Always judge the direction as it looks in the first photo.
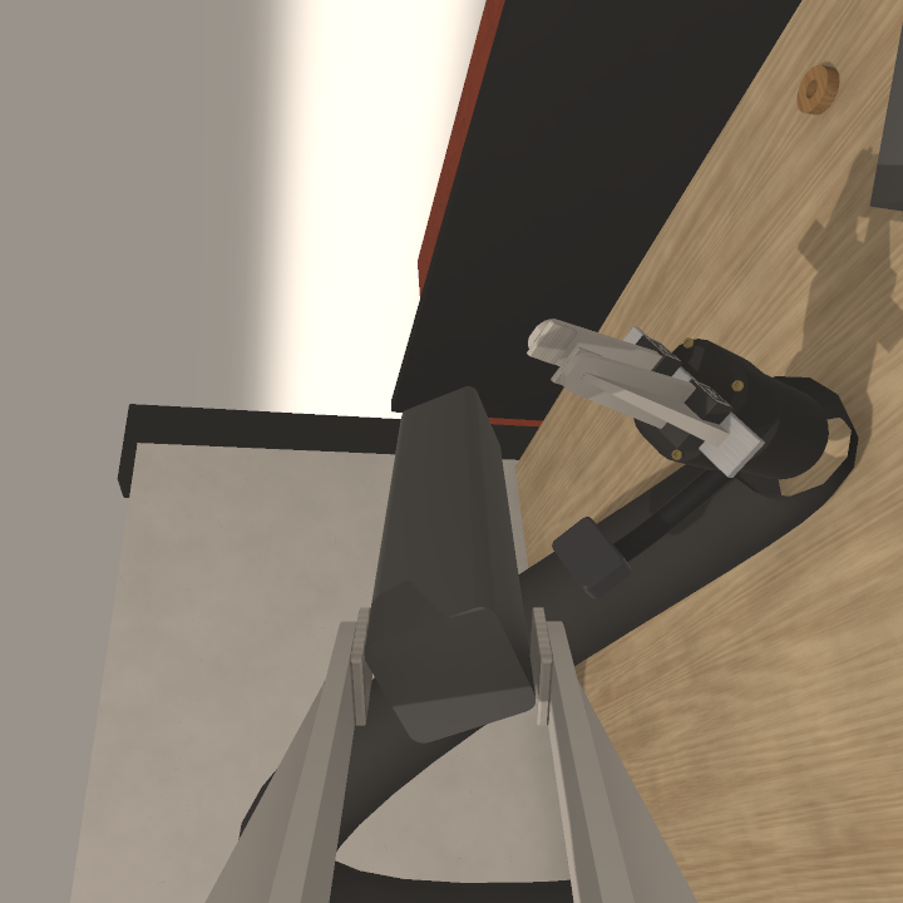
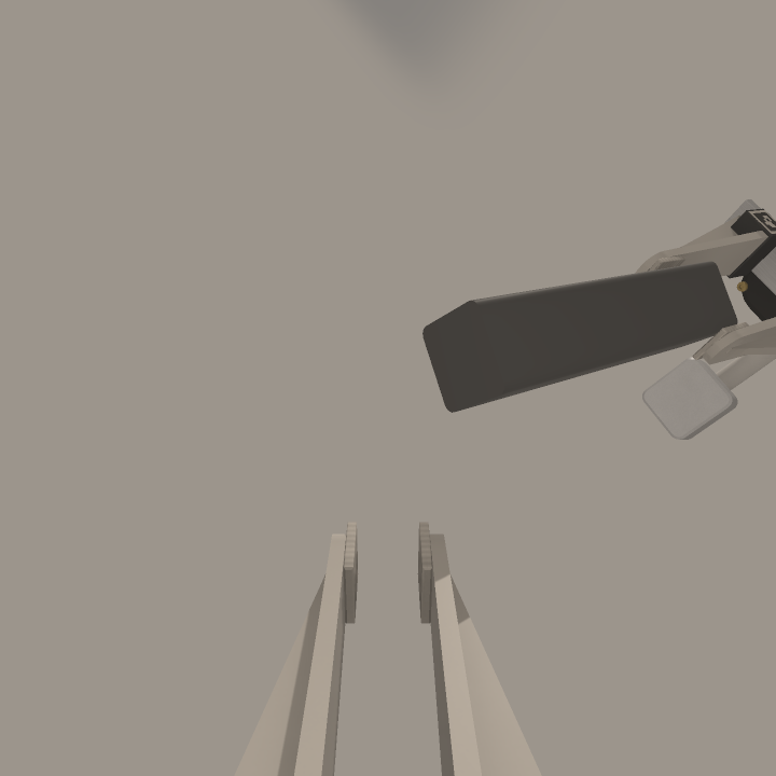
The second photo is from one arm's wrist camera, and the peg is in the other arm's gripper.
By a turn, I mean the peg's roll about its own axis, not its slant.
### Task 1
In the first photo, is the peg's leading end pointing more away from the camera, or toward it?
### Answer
away
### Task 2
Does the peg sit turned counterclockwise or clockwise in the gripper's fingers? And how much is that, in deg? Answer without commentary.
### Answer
counterclockwise, 23°
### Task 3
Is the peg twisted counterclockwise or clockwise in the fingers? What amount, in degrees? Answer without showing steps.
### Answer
counterclockwise, 23°
